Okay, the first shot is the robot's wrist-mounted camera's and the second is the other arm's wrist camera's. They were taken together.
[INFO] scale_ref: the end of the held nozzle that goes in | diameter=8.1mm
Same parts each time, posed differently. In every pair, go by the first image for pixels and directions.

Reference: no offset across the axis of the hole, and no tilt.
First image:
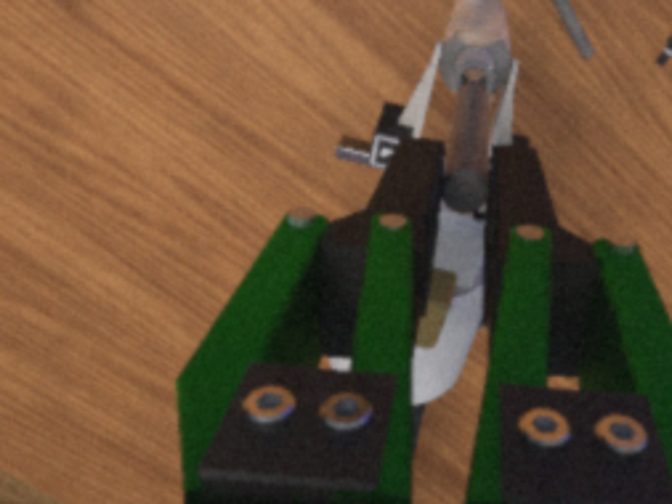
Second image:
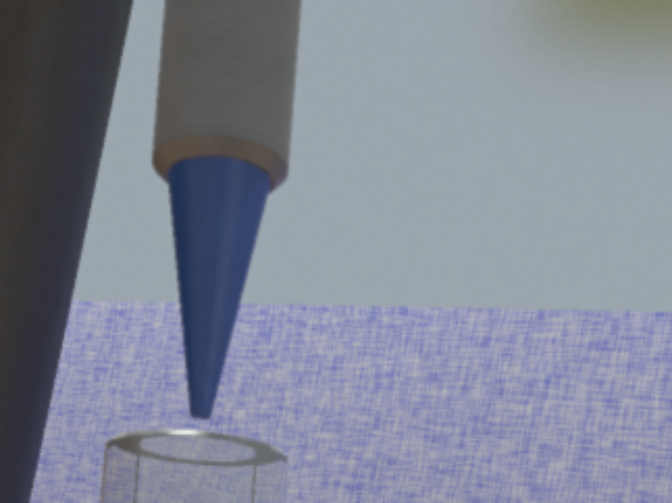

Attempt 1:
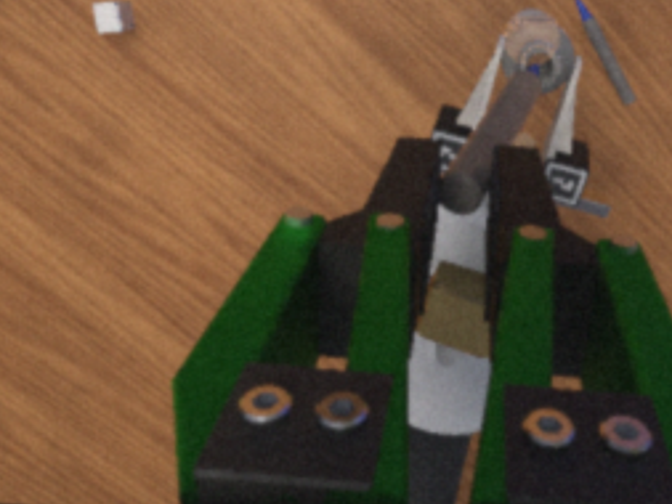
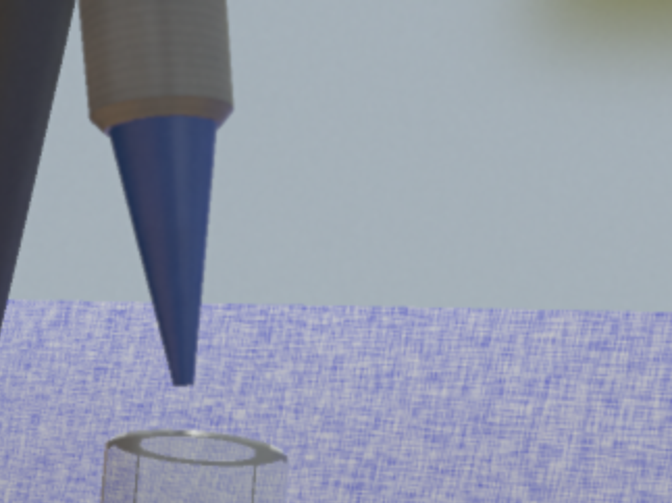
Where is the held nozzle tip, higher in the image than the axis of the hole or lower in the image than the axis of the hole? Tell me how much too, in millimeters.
Higher, 1 mm

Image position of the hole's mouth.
(540, 66)

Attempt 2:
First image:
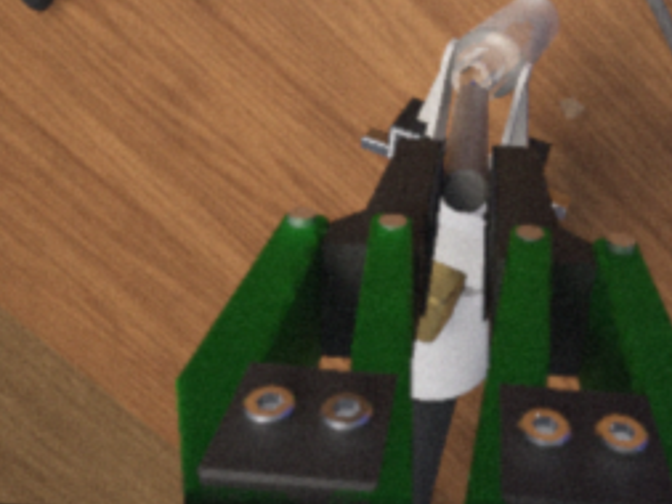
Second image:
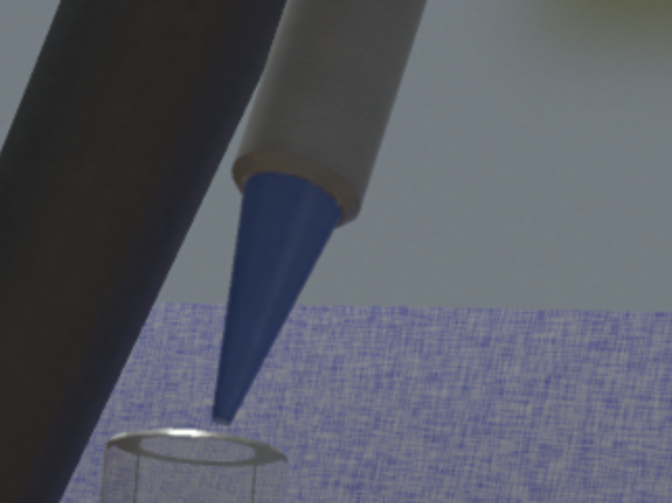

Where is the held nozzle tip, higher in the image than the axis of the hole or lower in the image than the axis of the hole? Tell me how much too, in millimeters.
0 mm

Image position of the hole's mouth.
(470, 79)

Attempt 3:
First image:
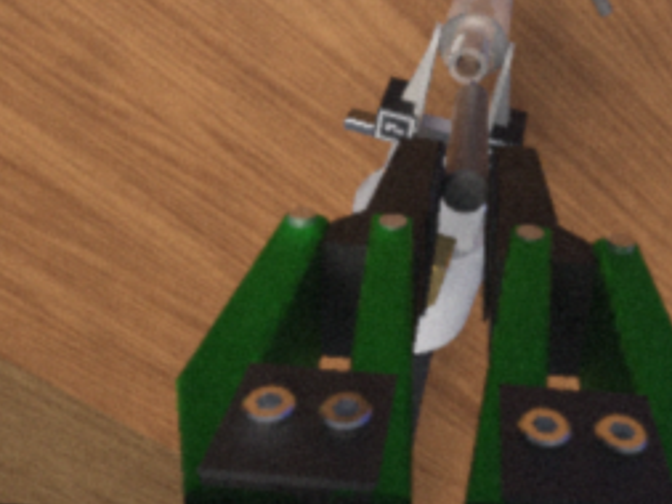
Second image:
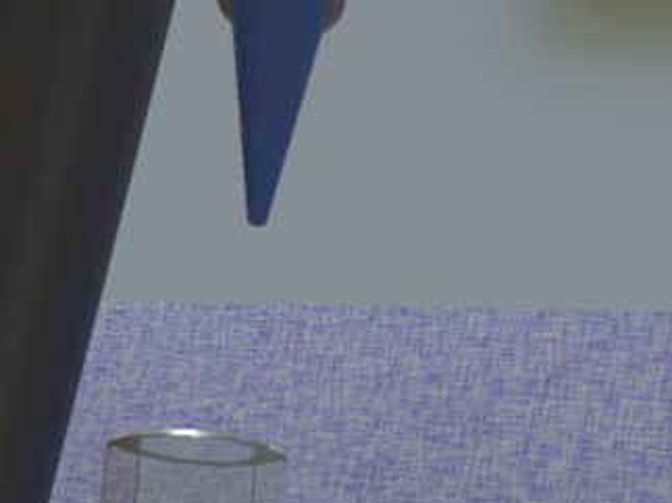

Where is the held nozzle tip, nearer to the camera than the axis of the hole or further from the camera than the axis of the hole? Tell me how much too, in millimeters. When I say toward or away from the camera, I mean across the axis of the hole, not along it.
Nearer, 2 mm

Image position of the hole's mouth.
(467, 66)
